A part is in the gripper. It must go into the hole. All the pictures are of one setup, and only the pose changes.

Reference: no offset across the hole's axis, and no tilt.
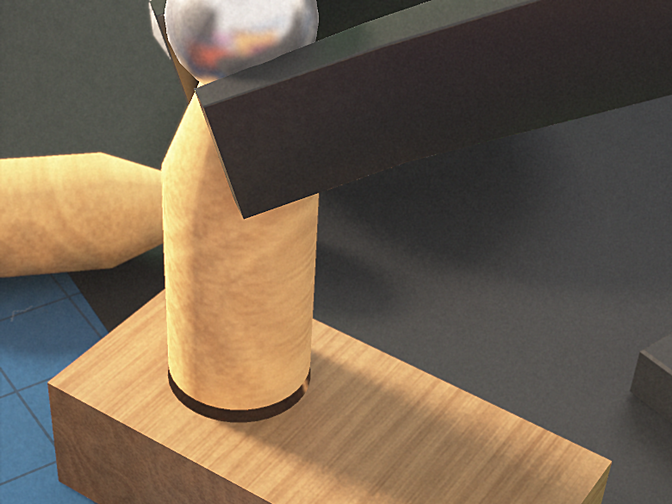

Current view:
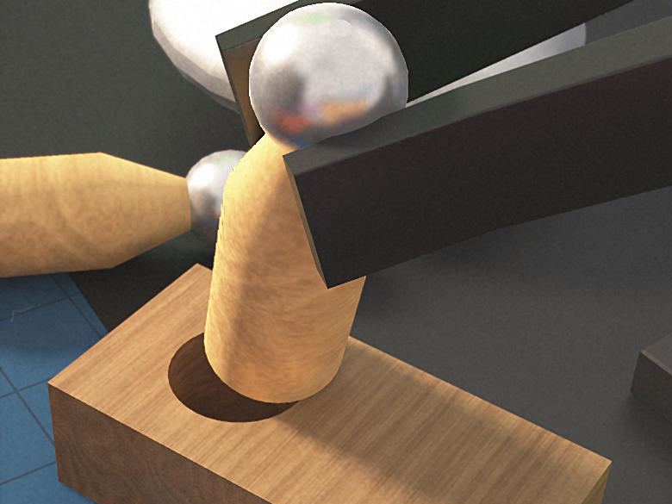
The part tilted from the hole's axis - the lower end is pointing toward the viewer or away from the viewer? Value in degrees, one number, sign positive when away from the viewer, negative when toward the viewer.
16
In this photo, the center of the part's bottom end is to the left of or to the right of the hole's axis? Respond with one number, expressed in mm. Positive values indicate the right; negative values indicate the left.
6
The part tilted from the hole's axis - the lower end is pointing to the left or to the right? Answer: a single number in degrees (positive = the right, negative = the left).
-5
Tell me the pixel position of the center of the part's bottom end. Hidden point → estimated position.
(274, 343)
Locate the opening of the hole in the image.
(239, 372)

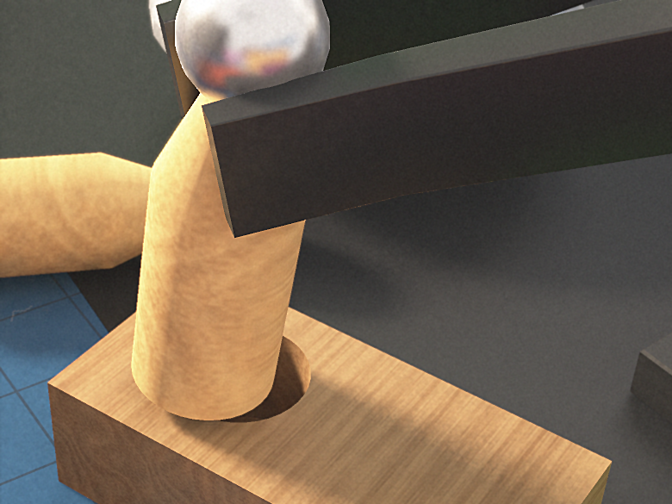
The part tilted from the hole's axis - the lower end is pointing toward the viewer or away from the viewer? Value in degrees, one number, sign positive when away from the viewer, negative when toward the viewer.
2
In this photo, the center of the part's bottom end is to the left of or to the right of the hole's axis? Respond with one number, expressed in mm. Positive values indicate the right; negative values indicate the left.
-7
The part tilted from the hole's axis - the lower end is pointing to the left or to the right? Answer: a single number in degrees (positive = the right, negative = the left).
-7
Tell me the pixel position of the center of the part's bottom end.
(203, 370)
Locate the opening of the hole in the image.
(239, 372)

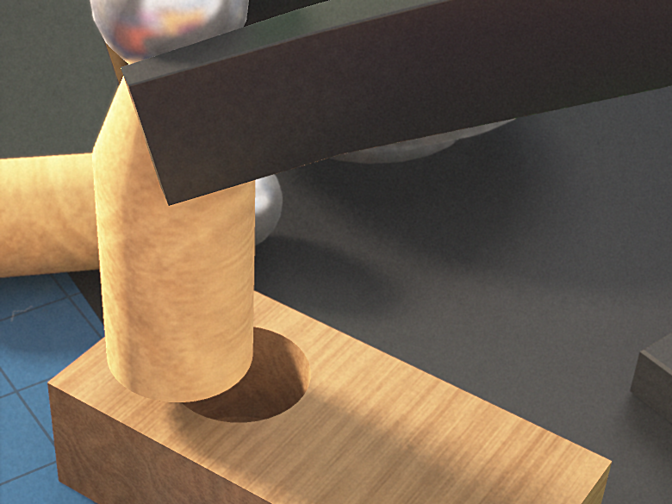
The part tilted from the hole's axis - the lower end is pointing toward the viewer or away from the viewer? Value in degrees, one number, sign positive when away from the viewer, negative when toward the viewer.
0
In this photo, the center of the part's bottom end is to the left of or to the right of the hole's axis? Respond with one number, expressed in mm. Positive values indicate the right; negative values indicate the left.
-11
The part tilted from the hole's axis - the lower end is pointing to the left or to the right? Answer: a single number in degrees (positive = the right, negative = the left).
0
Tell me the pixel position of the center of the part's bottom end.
(180, 354)
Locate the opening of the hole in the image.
(239, 372)

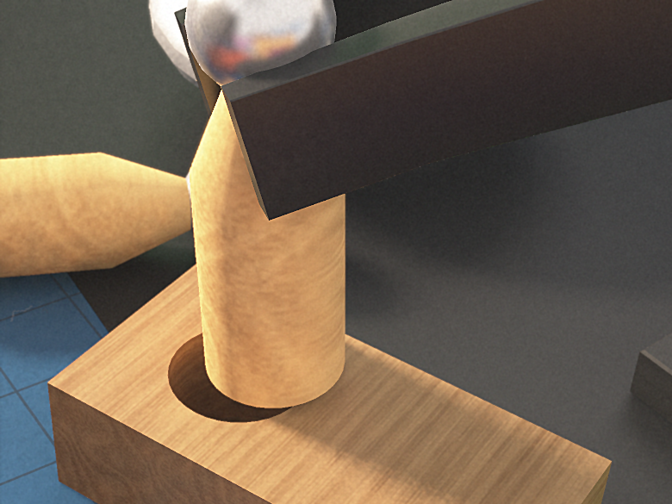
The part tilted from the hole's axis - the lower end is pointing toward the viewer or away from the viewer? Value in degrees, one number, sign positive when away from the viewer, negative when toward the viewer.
0
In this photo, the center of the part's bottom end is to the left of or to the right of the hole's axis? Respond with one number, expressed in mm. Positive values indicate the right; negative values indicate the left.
7
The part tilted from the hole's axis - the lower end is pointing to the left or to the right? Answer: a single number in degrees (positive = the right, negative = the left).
3
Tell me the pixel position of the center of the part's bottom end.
(275, 361)
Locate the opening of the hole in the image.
(239, 372)

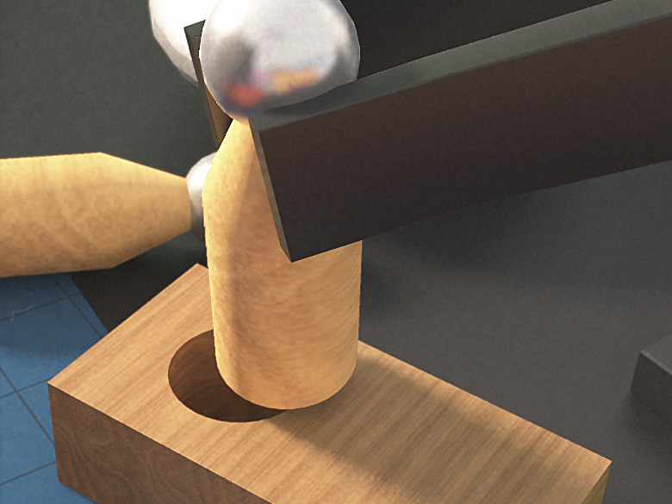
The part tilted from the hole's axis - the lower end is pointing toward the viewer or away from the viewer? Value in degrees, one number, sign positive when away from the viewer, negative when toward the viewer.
10
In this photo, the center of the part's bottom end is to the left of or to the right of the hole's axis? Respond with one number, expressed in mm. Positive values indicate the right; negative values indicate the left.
9
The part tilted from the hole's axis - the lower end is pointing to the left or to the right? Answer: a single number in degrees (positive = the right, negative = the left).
2
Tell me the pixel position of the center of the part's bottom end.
(287, 353)
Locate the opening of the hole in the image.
(239, 372)

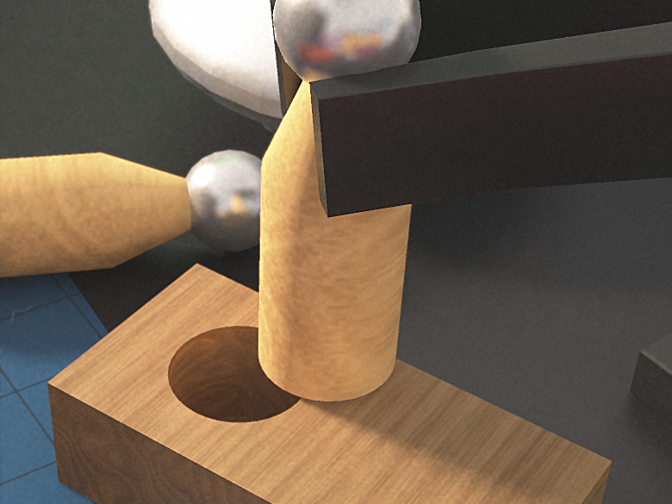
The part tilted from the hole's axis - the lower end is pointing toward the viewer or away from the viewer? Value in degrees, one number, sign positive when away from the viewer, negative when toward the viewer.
0
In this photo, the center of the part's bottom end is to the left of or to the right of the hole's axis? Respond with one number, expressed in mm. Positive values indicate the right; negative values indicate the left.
16
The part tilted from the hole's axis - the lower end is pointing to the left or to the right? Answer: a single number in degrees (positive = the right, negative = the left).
0
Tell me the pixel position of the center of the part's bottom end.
(327, 355)
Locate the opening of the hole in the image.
(239, 372)

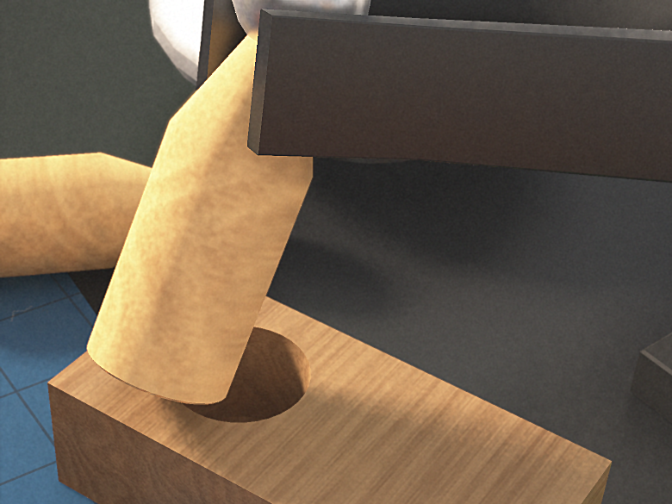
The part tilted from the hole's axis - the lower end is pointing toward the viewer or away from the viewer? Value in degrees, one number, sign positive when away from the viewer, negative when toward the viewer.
-24
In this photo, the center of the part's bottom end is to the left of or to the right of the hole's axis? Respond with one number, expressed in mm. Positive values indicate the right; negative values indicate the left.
-15
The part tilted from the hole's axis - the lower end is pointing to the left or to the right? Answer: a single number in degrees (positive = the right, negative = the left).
-21
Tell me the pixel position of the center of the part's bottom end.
(157, 372)
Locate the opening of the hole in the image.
(239, 372)
